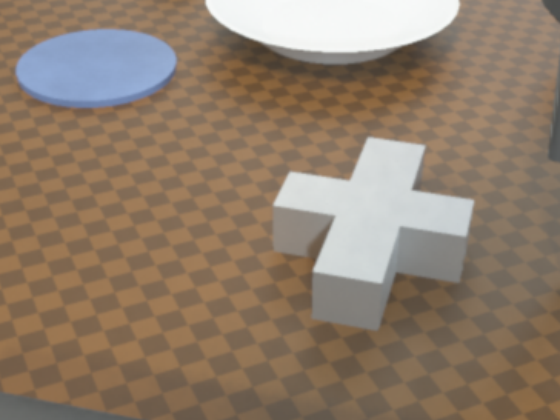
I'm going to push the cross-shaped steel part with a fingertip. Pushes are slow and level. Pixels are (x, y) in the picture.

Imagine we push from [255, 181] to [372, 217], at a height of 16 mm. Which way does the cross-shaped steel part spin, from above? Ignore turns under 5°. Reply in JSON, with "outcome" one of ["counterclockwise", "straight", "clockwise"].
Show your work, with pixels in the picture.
In the picture, it goes mostly right.
The center of mass is at [372, 225]. Projected to the push's height, it's at [373, 218].
The push's line passes through the center of mass.
Pushing right, through the center of mass, slides it with almost no turn.
Answer: {"outcome": "straight"}
